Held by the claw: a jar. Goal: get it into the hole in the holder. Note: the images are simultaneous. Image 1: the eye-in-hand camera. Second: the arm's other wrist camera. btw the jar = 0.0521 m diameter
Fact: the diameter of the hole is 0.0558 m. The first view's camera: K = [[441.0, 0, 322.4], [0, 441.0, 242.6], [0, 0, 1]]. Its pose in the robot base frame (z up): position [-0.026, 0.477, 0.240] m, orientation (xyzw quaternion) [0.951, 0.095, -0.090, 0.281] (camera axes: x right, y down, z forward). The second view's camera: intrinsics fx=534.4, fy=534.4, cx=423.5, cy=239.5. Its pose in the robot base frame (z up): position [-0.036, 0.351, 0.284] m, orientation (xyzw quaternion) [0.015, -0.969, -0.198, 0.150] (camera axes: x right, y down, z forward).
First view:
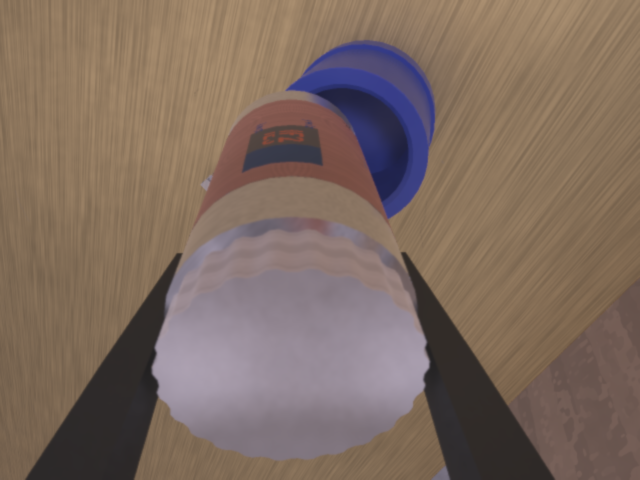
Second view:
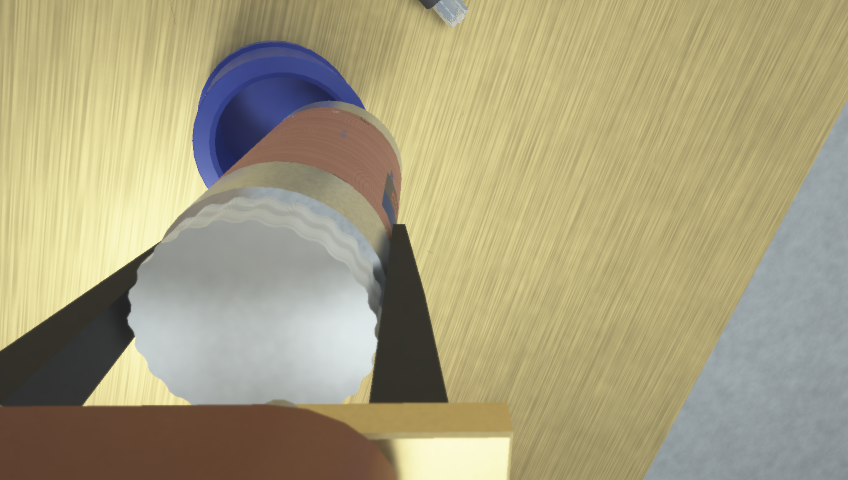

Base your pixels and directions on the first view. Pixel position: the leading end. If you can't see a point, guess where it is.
(292,157)
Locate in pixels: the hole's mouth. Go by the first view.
(342,156)
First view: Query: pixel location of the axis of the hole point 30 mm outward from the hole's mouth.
(327,184)
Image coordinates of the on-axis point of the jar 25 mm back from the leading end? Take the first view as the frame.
(293,182)
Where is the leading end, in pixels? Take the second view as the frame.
(335,167)
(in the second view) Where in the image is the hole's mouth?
(287,148)
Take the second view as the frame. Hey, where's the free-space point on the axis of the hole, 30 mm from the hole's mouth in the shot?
(292,168)
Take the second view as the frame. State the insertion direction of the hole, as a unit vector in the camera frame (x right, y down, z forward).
[-0.28, -0.39, 0.88]
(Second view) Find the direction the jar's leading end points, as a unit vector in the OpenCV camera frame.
[0.00, -0.42, 0.91]
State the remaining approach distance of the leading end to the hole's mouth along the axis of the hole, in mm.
18.6 mm
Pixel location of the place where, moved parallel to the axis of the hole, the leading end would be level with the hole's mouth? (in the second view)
(329,155)
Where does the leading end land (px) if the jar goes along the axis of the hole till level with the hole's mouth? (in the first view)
(305,141)
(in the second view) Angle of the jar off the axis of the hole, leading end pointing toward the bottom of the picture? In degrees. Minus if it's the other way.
-1
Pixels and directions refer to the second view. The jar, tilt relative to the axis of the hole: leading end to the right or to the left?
right
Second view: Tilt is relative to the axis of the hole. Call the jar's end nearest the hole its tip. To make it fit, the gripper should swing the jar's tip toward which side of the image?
Left
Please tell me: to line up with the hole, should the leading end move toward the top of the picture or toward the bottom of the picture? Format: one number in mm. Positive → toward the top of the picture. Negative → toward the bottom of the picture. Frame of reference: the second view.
4.4
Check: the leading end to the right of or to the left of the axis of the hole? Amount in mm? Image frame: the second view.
right, 16.8 mm
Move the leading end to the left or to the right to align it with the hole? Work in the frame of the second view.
left
